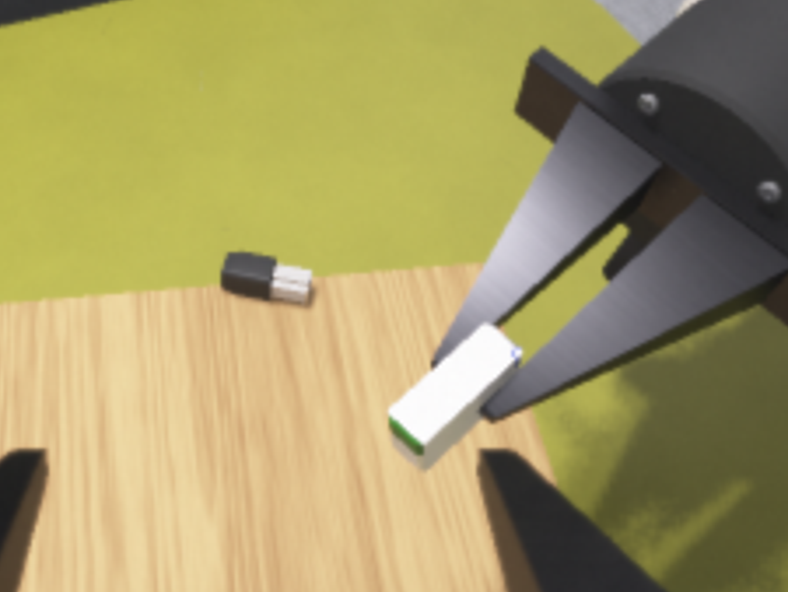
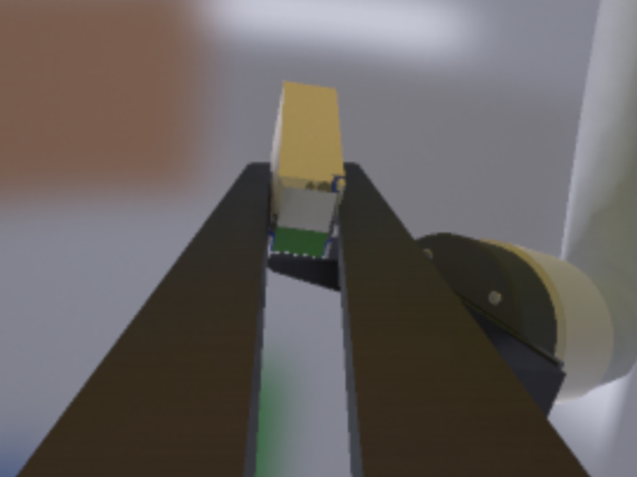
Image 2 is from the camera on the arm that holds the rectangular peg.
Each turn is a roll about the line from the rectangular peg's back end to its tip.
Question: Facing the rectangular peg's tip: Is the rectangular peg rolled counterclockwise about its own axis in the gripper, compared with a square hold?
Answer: yes
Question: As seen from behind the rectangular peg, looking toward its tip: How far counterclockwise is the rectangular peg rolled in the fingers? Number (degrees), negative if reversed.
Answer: -10
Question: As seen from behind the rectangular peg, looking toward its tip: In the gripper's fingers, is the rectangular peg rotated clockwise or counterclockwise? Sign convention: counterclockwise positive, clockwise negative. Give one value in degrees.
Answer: -10
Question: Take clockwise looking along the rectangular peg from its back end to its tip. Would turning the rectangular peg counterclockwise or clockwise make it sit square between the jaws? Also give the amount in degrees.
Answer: counterclockwise, 10°
